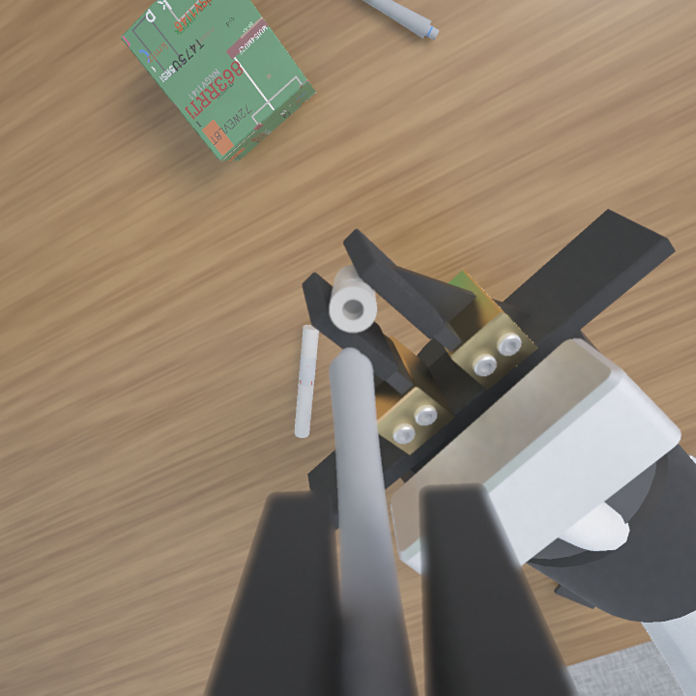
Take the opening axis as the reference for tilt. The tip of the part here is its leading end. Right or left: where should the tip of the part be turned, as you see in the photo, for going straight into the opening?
right
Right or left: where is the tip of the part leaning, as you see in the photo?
left
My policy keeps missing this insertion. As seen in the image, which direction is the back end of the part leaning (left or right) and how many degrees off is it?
Right, 3 degrees
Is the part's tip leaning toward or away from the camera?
It's leaning toward the camera.
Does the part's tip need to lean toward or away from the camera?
It needs to lean away from the camera.
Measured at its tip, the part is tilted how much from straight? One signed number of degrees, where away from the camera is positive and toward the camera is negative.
-5°
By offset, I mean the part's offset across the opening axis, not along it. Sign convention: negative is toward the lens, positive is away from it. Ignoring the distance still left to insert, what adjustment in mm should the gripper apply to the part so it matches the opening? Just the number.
-3
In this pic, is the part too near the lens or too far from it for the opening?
Too far
